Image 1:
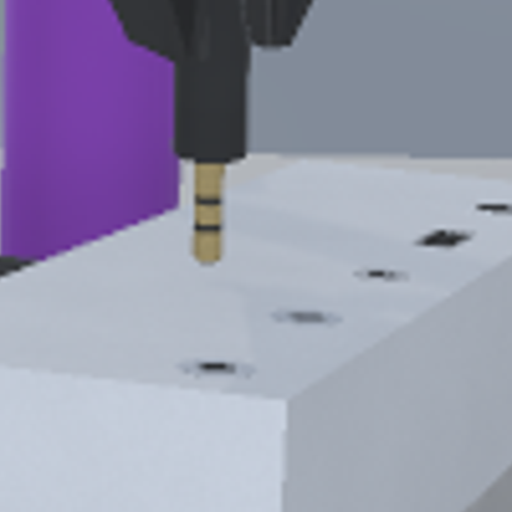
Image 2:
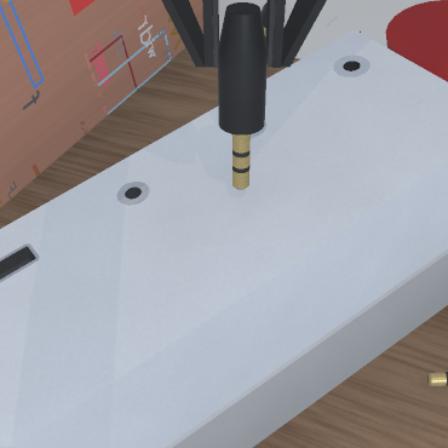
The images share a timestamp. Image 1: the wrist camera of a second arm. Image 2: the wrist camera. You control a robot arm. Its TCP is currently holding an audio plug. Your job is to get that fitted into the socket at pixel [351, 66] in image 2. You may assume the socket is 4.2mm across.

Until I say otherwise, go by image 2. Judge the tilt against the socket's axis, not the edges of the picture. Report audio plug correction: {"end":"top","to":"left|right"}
{"end":"top","to":"left"}
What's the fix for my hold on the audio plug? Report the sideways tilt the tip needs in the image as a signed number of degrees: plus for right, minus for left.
7°
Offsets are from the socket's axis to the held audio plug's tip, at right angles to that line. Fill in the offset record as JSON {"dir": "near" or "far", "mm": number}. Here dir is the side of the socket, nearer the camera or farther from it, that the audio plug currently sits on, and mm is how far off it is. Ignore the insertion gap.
{"dir": "near", "mm": 41}
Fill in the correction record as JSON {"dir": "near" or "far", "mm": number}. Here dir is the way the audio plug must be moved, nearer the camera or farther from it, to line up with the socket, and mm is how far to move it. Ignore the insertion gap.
{"dir": "far", "mm": 41}
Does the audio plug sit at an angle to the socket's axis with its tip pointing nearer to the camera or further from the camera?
nearer
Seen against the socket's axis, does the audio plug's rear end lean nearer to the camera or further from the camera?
further
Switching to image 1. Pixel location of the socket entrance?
(216, 368)
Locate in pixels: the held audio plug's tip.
(207, 260)
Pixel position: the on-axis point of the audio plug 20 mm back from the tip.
(211, 103)
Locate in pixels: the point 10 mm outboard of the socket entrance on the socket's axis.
(220, 274)
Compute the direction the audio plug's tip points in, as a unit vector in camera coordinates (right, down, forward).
[-0.09, 0.90, 0.44]
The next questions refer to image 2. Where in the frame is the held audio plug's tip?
(240, 186)
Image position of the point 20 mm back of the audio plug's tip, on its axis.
(241, 93)
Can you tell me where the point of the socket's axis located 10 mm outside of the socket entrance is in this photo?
(352, 26)
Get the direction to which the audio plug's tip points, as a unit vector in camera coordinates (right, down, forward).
[0.00, 0.69, 0.73]
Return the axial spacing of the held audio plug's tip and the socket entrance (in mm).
3 mm
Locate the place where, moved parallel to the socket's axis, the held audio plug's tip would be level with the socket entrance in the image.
(242, 195)
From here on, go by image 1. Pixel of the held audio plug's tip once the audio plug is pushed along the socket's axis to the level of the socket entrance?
(206, 281)
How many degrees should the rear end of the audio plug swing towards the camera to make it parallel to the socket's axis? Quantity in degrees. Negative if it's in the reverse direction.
-12
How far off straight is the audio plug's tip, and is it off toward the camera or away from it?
12°, away from the camera
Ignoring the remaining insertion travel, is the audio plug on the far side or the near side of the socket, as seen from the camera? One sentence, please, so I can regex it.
It is on the far side.
